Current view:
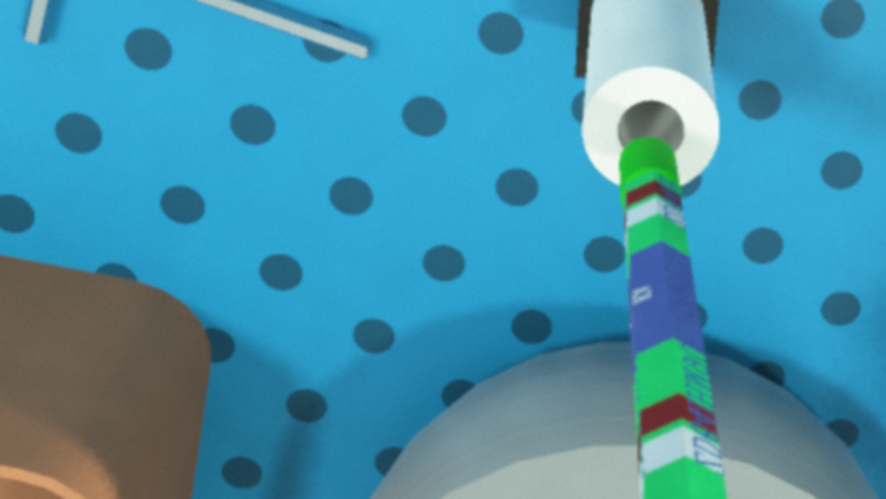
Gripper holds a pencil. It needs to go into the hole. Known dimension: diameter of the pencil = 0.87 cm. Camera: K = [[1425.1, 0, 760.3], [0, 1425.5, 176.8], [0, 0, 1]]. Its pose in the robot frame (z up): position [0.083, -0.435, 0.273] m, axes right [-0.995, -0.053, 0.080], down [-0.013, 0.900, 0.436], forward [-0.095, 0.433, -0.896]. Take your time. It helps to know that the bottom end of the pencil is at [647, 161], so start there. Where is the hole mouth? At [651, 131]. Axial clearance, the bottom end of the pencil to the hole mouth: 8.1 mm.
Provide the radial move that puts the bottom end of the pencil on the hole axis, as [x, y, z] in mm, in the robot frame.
[-0.6, -1.4, 0.0]
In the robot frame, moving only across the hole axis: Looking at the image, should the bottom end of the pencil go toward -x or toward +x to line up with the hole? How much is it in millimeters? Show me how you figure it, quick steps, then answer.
Move to the right ≈ 0.7 mm, along [-1.00, -0.04, 0.00]
Move away from the viewer ≈ -1.3 mm, along [-0.04, 1.00, 0.00]
x: 0.7 × -1.0 + -1.3 × -0.04 = -0.6 mm
So: -x, 0.6 mm
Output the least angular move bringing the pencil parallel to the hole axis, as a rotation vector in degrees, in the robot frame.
[-4, 2, 0]
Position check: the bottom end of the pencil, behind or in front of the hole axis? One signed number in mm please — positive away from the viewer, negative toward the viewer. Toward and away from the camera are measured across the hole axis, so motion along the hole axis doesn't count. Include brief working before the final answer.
Leading end at [647, 161], hole at [651, 131]
Gap along the axis ≈ 8.1 mm
Pushed straight in, it lands at [646, 139]
Its miss has a component of 8.0 px away from the viewer
Scale that way ≈ 5.92 px/mm
Offset = 8.0 / 5.92 = 1.4 mm
So: 1.4
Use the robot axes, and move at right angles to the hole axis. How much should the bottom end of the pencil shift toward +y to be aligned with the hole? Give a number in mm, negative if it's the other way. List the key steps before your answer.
Move to the right ≈ 0.7 mm, along [-1.00, -0.04, 0.00]
Move away from the viewer ≈ -1.3 mm, along [-0.04, 1.00, 0.00]
y: 0.7 × -0.04 + -1.3 × 1.0 = -1.3 mm
So: -1.3
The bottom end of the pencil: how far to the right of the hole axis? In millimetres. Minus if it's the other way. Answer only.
-0.7
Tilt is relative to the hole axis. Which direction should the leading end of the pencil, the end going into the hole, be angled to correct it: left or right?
right
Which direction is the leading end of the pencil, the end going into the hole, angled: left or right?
left
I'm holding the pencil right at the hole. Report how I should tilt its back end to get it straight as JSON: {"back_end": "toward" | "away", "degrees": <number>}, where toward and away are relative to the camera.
{"back_end": "away", "degrees": 3}
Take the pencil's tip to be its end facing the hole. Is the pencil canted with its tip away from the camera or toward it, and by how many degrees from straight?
Tip away from the camera, 3°
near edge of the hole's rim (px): [650, 99]
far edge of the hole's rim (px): [651, 161]
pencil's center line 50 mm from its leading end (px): [663, 319]
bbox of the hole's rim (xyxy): [617, 99, 685, 161]
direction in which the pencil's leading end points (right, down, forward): [-0.11, -0.38, 0.92]
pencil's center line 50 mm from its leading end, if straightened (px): [651, 342]
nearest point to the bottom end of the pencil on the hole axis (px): [651, 153]
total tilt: 4°
